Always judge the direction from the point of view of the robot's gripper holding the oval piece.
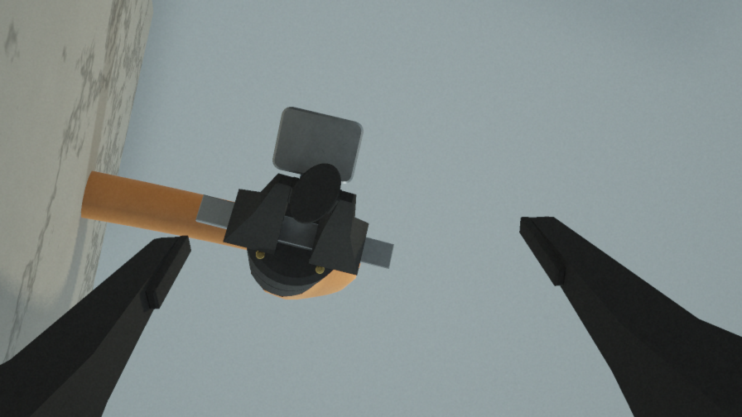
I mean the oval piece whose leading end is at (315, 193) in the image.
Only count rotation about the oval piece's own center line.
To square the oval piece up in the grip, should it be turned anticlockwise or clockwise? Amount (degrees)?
clockwise, 18 deg

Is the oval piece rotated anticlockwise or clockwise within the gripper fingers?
anticlockwise
